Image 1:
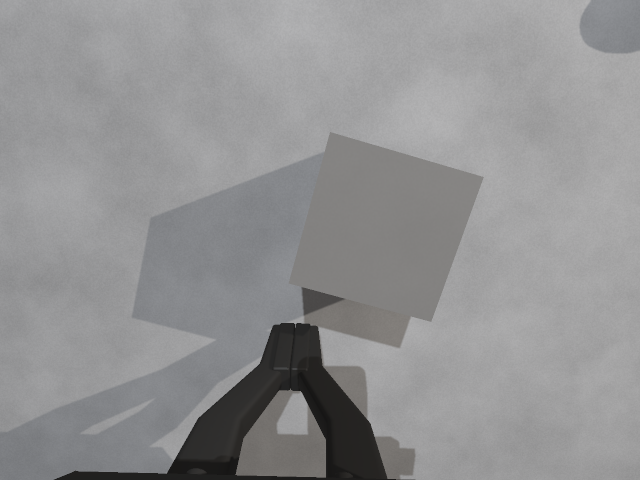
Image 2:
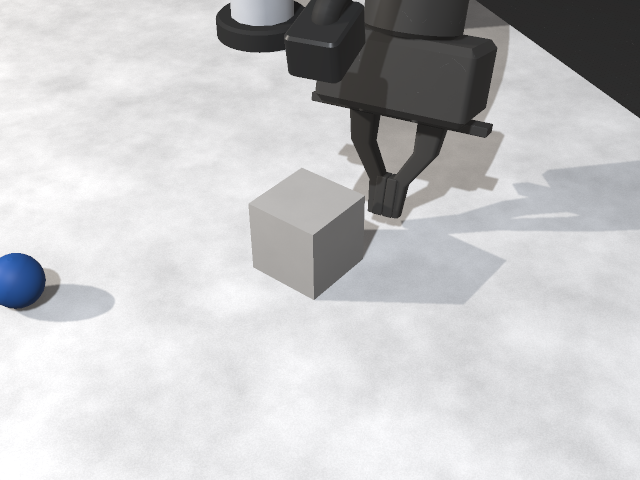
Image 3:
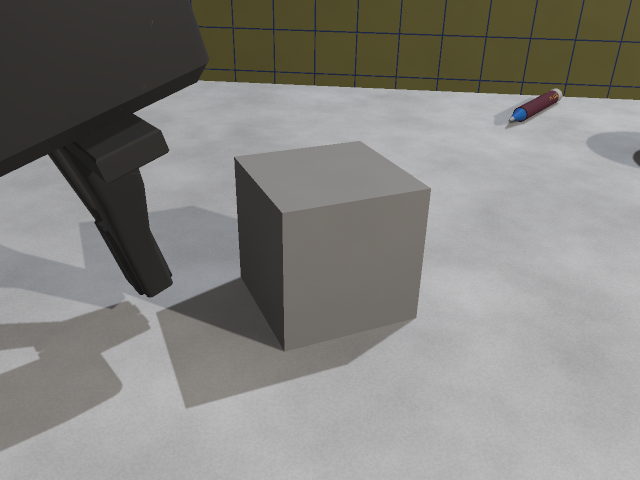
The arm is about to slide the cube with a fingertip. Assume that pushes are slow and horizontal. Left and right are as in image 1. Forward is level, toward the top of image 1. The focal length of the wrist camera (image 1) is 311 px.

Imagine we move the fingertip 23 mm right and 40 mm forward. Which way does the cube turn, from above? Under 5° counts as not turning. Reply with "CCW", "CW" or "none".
none

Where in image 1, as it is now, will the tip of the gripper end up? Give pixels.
[347, 248]

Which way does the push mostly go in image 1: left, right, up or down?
up

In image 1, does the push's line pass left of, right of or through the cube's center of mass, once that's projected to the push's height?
Through it
